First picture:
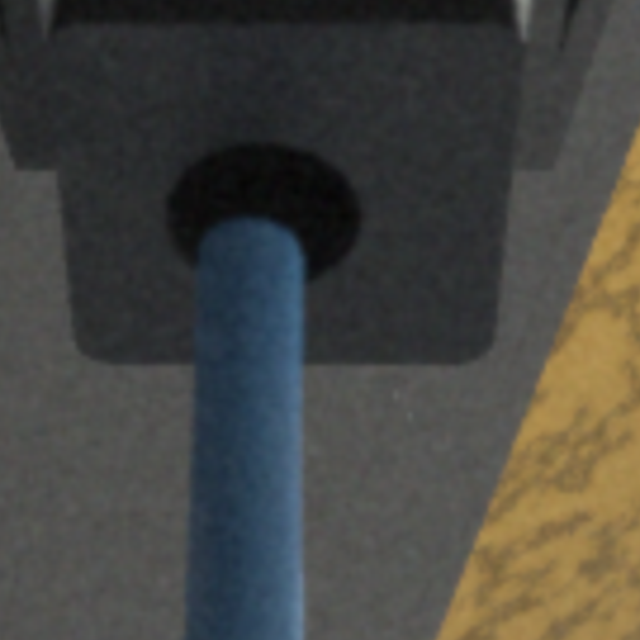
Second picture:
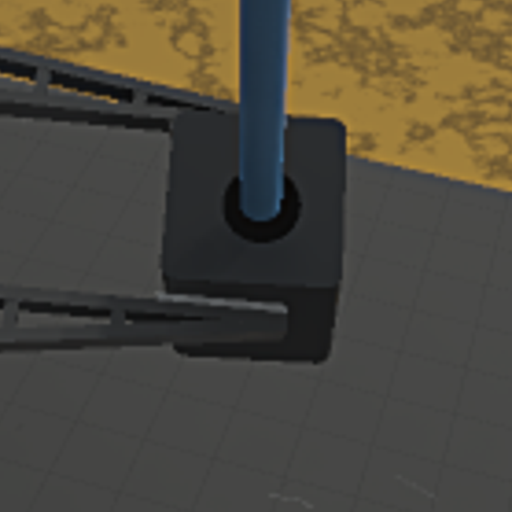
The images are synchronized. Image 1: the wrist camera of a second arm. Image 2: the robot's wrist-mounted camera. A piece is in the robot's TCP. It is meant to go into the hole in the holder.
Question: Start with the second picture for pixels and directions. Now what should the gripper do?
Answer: It's lined up and straight, so guide it straight in.
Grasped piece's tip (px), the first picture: (249, 256)
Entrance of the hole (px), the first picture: (262, 219)
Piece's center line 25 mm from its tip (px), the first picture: (244, 554)
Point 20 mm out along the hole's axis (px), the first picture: (260, 442)
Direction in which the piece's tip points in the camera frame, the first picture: [0.00, -0.75, 0.66]
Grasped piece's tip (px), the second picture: (260, 201)
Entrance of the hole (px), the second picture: (261, 204)
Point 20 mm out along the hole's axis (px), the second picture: (262, 161)
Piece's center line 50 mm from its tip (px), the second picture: (263, 80)
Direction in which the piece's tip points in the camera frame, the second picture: [-0.01, 0.52, 0.86]
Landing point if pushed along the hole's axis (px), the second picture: (260, 209)
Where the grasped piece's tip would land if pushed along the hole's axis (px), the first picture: (249, 217)
